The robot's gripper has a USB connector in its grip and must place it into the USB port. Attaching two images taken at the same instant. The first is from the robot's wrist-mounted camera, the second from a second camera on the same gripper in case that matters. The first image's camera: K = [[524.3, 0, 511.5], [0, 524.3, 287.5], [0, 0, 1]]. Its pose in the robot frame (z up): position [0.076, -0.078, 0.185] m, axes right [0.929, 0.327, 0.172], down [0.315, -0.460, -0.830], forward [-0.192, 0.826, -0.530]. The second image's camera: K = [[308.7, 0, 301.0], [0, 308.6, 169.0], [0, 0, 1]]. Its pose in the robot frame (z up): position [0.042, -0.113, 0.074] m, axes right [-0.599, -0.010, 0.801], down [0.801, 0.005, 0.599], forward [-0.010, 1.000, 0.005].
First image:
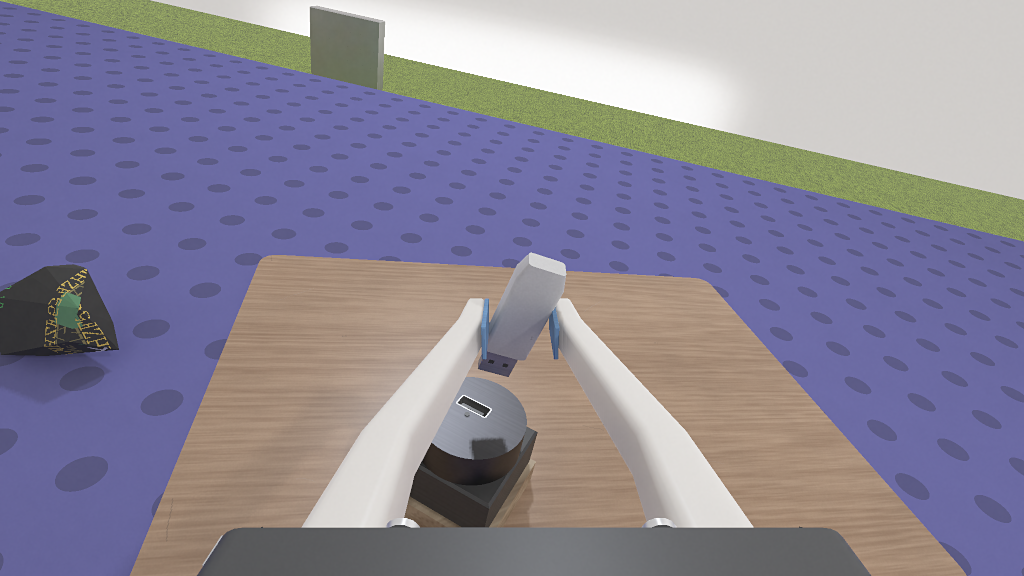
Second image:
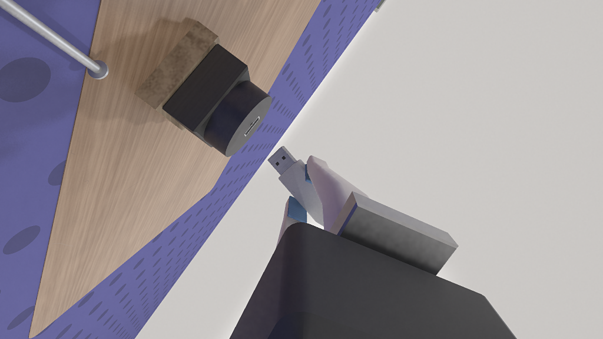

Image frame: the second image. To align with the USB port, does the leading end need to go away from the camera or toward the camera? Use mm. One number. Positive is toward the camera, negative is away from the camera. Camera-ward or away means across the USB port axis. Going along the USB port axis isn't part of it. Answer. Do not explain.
+2
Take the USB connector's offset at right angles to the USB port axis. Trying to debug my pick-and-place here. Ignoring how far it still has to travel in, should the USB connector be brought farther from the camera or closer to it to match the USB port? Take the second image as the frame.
Closer
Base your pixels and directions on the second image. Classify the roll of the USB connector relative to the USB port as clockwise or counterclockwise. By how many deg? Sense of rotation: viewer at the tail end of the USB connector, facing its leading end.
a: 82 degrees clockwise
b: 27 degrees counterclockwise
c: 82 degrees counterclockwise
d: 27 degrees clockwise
b
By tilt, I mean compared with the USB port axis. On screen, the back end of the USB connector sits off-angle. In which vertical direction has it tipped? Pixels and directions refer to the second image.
Down
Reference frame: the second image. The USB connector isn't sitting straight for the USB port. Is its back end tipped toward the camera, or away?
Toward
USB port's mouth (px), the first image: (473, 406)
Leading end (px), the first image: (493, 369)
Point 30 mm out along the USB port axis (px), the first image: (485, 346)
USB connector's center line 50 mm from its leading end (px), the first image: (546, 266)
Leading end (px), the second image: (275, 152)
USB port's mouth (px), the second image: (252, 126)
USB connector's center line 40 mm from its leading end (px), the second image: (321, 205)
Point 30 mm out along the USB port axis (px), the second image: (294, 157)
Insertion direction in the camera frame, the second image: [-0.80, -0.60, 0.00]
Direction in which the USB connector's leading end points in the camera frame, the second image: [-0.66, -0.75, 0.03]
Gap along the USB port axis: 19 mm
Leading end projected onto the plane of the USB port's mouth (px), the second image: (248, 132)
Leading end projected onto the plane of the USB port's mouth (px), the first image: (485, 406)
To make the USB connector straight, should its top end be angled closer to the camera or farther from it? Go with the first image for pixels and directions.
It should be angled farther from the camera.
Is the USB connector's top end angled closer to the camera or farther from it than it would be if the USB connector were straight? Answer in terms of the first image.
It's angled closer to the camera.
